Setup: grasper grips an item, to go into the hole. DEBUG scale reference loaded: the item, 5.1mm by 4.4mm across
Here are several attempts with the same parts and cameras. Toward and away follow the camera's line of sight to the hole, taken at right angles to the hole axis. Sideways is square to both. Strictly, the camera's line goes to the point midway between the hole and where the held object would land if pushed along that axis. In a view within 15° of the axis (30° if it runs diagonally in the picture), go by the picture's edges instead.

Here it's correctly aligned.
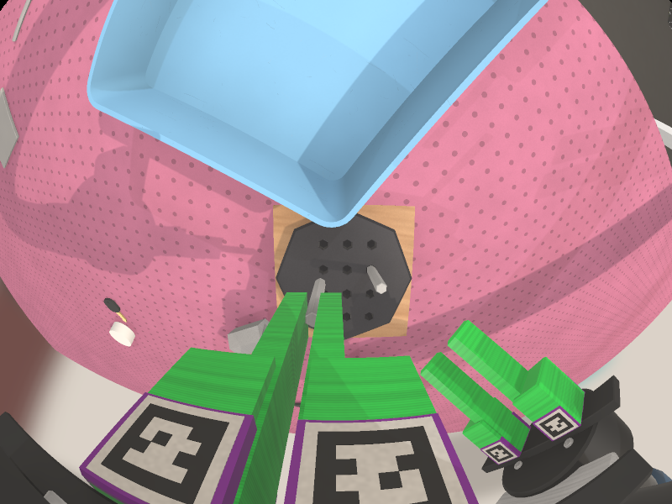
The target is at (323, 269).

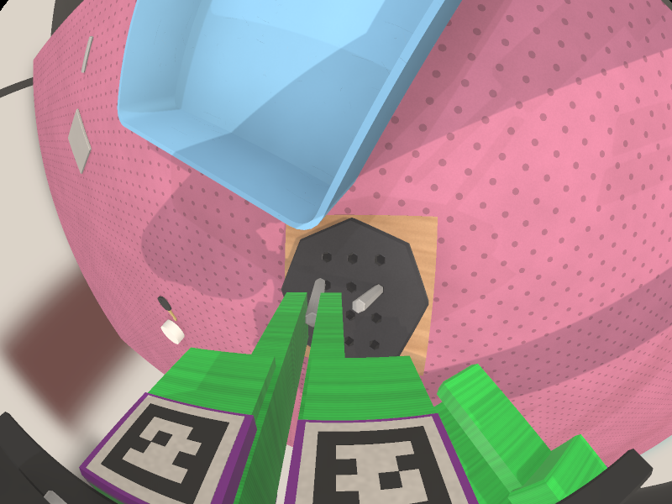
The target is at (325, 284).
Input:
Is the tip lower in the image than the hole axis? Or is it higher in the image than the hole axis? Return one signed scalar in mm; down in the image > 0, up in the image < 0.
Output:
-1.7

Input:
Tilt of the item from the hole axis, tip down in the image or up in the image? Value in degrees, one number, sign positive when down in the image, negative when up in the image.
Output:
-14

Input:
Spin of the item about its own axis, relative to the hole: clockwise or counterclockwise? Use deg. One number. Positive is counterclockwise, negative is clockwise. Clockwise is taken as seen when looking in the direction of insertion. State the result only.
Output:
0

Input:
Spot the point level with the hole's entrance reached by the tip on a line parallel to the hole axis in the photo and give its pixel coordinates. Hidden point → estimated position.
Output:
(330, 279)

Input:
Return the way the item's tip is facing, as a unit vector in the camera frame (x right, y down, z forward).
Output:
[-0.01, -0.18, 0.98]

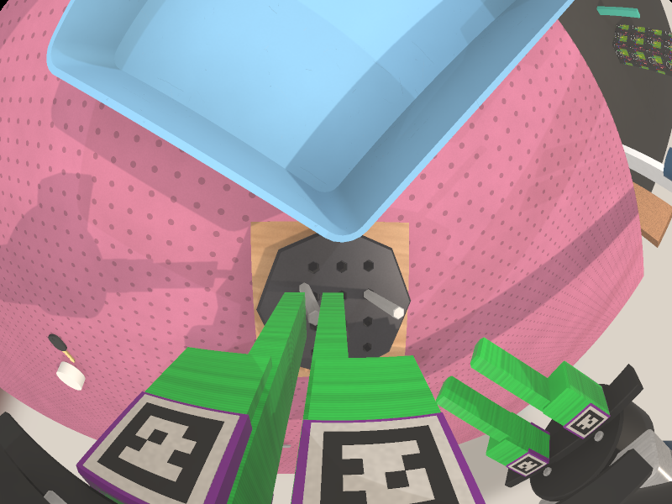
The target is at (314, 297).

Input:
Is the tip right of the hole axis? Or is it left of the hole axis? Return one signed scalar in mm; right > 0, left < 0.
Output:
-4.7

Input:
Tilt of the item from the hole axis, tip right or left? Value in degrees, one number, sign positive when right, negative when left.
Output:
0

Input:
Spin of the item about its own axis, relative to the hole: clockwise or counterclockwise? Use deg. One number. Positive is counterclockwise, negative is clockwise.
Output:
0

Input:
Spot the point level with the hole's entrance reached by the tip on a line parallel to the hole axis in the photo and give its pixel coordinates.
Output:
(304, 287)

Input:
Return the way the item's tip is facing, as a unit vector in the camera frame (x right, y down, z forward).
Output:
[-0.21, -0.12, 0.97]

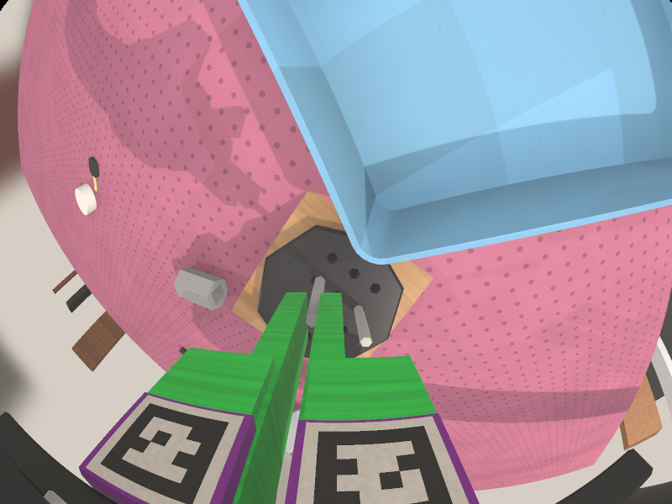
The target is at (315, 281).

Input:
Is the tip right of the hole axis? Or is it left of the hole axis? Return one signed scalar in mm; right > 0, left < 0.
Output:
+1.7

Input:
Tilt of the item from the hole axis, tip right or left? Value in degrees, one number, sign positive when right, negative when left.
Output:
-1

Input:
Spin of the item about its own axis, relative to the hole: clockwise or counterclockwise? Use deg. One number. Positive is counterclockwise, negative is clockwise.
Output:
+21

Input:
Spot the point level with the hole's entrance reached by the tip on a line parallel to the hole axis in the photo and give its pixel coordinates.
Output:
(321, 275)

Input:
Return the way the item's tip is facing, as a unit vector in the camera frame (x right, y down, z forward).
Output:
[-0.02, -0.21, 0.98]

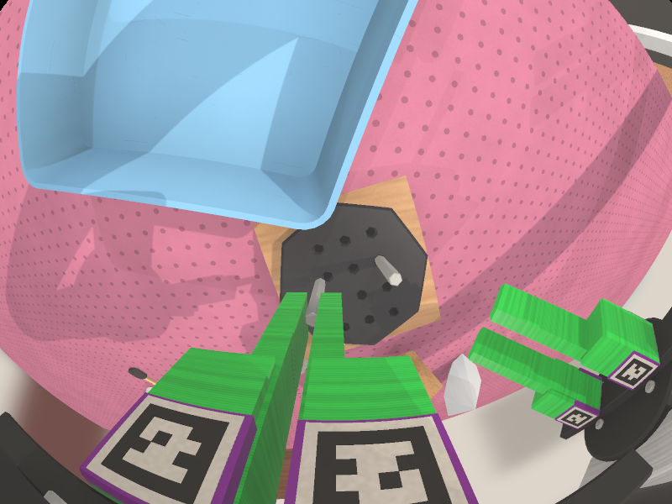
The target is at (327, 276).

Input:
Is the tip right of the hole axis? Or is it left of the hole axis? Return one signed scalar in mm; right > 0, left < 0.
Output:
-2.7

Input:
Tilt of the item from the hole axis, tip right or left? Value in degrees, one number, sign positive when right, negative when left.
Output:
0

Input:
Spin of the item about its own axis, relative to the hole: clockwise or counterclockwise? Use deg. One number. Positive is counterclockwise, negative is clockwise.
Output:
-18

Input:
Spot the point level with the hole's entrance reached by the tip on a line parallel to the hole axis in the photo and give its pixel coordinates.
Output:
(321, 278)

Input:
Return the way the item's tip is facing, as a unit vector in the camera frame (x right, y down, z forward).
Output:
[-0.01, -0.18, 0.98]

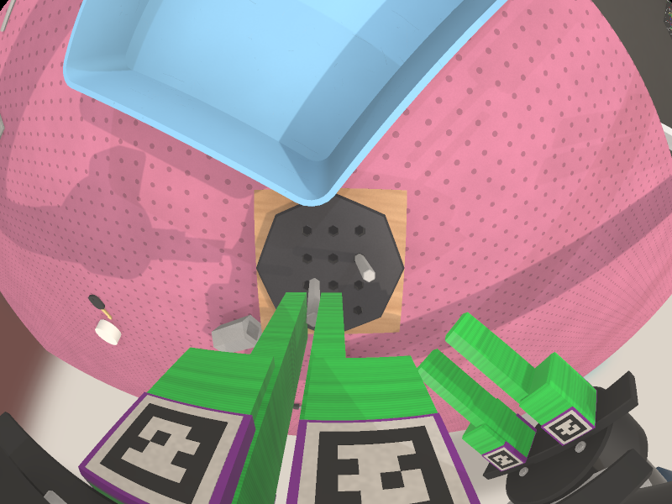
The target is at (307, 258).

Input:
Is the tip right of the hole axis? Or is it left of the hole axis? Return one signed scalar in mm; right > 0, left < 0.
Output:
+4.5

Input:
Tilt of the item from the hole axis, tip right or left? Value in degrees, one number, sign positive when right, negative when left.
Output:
-3

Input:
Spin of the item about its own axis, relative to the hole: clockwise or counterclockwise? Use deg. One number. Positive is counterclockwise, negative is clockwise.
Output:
-5

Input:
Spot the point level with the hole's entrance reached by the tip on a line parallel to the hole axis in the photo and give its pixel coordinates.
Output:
(316, 274)

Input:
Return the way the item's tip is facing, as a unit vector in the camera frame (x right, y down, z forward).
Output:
[-0.08, -0.18, 0.98]

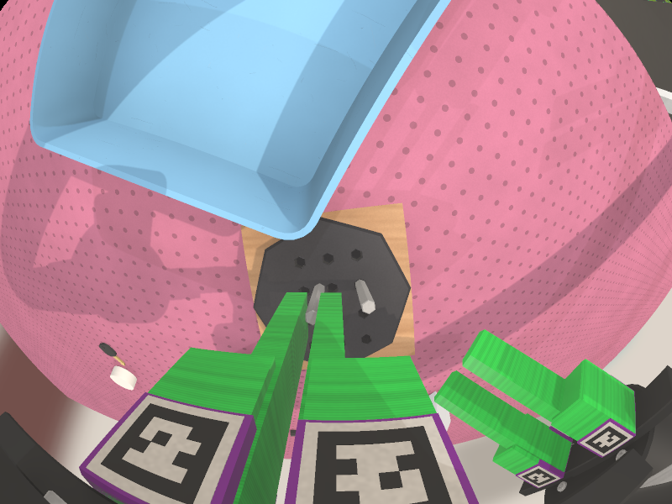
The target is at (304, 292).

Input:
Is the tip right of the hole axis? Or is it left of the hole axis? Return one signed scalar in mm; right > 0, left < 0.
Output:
+7.5

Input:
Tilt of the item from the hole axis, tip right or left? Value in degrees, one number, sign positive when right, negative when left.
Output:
-1

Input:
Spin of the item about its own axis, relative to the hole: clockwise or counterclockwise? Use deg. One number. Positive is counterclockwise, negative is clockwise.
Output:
-8

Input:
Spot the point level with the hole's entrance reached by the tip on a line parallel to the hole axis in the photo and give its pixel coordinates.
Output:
(320, 287)

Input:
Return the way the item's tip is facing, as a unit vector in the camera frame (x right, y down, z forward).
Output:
[-0.02, -0.11, 0.99]

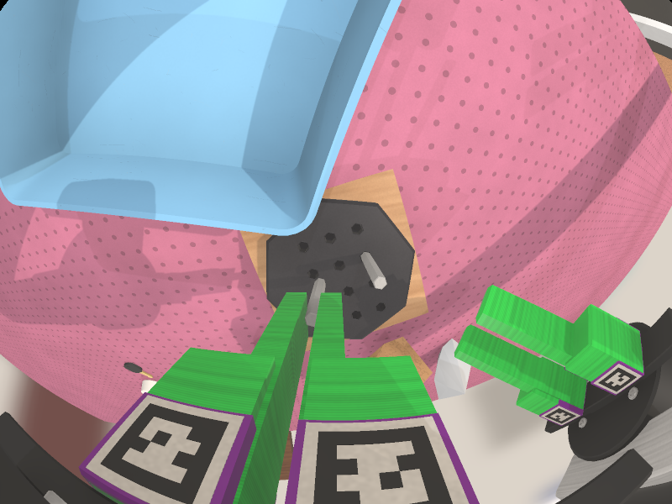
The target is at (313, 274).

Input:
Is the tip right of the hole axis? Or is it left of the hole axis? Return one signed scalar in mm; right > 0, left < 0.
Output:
+3.7

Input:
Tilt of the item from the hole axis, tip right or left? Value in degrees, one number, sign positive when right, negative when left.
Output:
+3

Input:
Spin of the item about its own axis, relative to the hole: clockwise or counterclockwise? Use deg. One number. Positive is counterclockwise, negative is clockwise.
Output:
-4

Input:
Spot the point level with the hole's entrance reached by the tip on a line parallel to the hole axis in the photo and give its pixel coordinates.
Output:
(320, 277)

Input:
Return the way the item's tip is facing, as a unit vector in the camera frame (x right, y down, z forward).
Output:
[-0.01, -0.18, 0.98]
